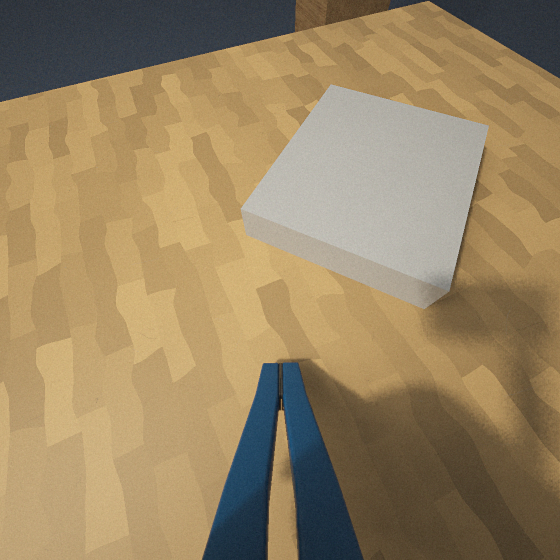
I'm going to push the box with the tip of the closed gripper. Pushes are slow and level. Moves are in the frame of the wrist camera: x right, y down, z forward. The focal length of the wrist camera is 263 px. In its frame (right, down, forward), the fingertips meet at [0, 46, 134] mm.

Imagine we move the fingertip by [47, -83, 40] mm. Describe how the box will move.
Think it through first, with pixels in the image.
The push goes from [280, 370] to [351, 224].
In the image, it goes mostly up.
The center of mass is at [370, 179]. Projected to the push's height, it's at [367, 185].
The push's line passes through the center of mass.
Pushing up, through the center of mass, slides it with almost no turn.
Answer: It slides along with almost no turn.
